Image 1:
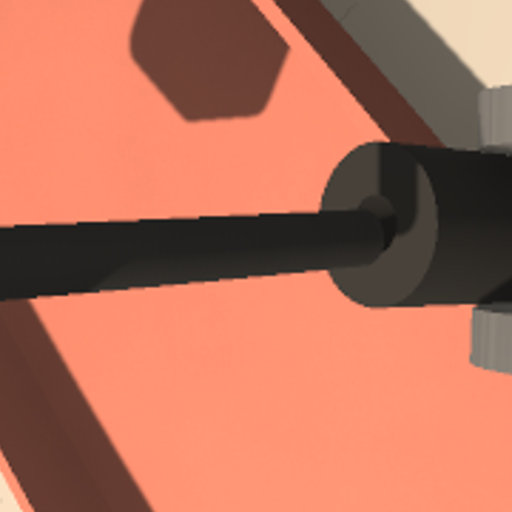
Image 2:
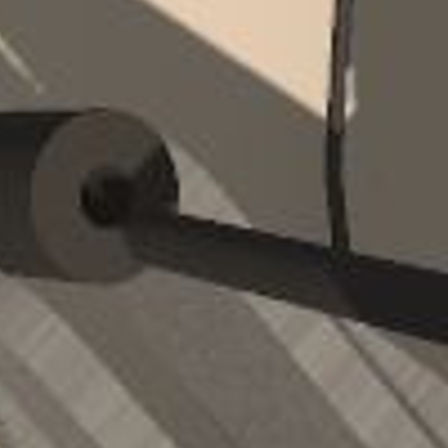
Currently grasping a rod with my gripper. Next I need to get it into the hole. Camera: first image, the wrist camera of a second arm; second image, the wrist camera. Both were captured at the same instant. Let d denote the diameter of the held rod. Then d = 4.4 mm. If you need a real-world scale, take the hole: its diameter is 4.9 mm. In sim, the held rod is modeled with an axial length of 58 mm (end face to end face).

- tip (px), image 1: (362, 237)
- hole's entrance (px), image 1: (374, 224)
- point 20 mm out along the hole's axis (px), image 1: (171, 217)
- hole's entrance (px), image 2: (107, 197)
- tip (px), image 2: (150, 236)
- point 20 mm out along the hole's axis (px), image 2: (270, 205)
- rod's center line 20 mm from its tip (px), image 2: (320, 278)
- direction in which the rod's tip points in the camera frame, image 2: [-0.61, -0.19, 0.77]
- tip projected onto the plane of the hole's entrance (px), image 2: (119, 234)
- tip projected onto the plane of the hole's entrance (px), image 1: (400, 238)
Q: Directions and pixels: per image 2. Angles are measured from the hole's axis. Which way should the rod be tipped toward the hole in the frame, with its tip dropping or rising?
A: dropping
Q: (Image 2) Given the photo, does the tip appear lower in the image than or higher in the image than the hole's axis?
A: lower
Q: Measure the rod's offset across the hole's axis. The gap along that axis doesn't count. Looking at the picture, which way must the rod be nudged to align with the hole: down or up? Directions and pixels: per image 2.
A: Up
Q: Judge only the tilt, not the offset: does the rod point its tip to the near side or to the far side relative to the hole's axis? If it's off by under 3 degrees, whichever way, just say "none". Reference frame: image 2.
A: none
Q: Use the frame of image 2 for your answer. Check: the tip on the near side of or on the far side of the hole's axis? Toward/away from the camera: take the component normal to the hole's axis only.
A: far side
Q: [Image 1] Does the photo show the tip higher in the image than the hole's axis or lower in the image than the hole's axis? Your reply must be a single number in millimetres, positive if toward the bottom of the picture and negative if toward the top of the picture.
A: 1
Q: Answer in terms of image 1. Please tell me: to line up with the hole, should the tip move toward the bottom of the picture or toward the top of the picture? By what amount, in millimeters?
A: 1 mm up
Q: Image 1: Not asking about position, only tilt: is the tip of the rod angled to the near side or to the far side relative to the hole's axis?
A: far side
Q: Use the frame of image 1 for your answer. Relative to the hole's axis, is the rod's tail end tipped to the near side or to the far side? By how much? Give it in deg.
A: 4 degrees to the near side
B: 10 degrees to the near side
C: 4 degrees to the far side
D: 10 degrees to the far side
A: A
